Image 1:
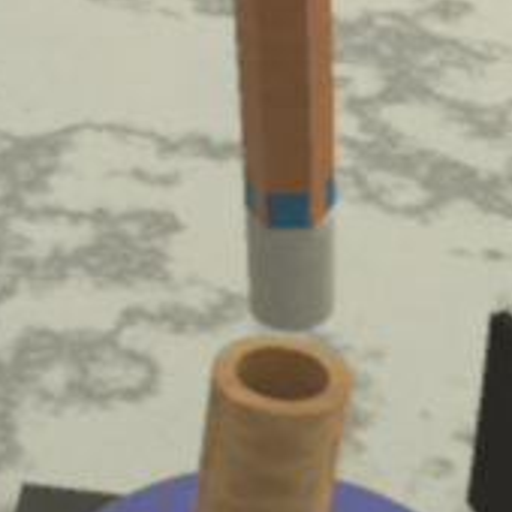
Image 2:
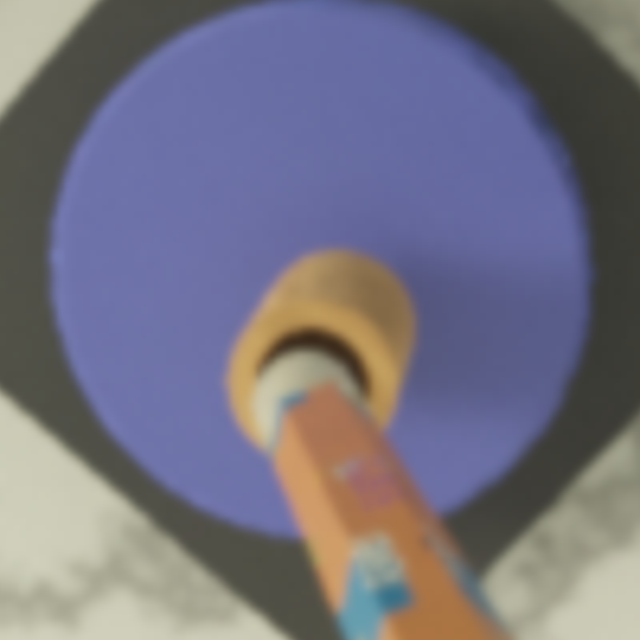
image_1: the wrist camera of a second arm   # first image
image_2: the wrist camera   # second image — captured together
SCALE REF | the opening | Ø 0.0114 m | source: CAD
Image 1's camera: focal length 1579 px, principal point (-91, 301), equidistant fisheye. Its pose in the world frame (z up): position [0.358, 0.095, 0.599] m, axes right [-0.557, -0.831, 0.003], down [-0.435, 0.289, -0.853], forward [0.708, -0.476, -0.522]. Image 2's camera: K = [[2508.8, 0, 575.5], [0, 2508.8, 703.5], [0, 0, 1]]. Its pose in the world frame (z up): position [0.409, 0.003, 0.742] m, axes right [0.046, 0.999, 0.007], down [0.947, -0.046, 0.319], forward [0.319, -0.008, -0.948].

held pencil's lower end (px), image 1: (292, 310)
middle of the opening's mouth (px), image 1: (282, 373)
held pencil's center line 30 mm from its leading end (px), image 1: (285, 81)
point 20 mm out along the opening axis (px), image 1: (304, 221)
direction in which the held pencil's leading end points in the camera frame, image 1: [0.16, 0.78, 0.60]
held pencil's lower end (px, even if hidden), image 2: (304, 402)
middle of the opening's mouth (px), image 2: (313, 384)
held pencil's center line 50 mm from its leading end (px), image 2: (371, 530)
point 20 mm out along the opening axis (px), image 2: (292, 428)
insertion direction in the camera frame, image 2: [-0.01, -0.32, 0.95]
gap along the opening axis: 8.5 mm
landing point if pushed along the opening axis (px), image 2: (313, 384)
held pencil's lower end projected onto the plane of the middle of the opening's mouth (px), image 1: (282, 373)
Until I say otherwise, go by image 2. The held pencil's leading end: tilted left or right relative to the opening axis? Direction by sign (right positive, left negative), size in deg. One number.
-11
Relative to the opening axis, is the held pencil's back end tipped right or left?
right
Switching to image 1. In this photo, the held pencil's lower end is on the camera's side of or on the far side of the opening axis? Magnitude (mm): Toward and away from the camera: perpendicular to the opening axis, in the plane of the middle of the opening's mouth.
0.0 mm
